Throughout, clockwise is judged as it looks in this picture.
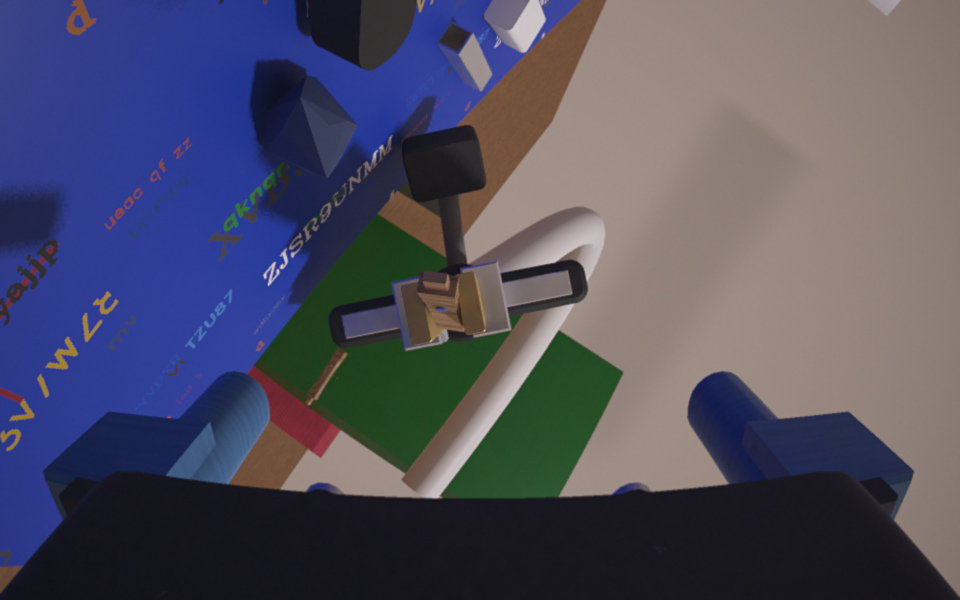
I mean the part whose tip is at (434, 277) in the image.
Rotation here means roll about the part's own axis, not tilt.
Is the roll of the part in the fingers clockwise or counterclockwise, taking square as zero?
Clockwise
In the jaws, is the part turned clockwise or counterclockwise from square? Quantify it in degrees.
19° clockwise
